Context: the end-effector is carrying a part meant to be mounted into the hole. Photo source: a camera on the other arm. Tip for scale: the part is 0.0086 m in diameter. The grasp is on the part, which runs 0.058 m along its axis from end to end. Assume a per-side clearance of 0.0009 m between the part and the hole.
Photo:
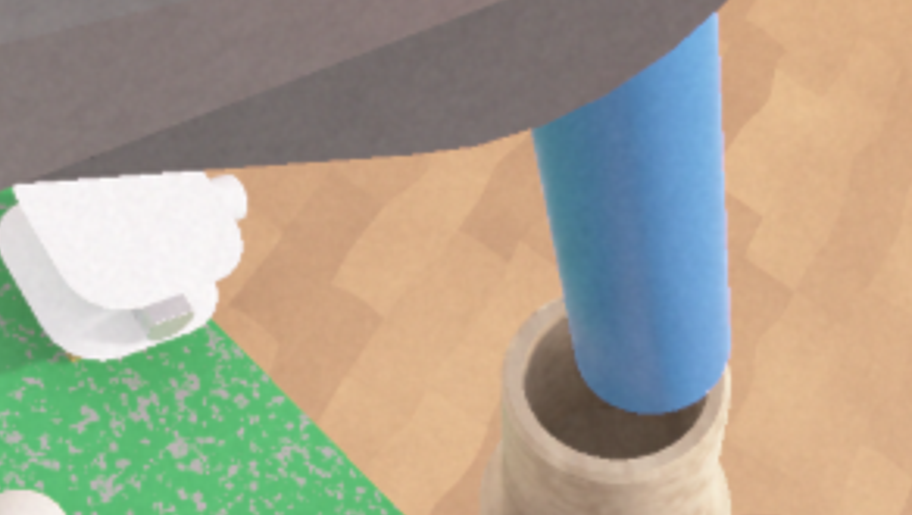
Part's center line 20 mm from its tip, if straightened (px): [678, 121]
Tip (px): [651, 343]
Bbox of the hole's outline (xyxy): [523, 299, 709, 459]
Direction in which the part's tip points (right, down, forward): [0.17, 0.48, 0.86]

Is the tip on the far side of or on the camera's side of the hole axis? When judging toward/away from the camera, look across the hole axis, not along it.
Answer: Far side

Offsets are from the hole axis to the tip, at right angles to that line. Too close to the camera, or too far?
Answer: Too far.
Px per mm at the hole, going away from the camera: 15.3

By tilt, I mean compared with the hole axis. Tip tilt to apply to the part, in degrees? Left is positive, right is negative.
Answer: +6°

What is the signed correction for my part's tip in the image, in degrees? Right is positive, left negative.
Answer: -6°
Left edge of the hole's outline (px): [523, 367]
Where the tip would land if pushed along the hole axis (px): [649, 364]
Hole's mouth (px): [615, 377]
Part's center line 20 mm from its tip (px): [628, 145]

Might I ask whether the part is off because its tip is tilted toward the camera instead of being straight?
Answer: No
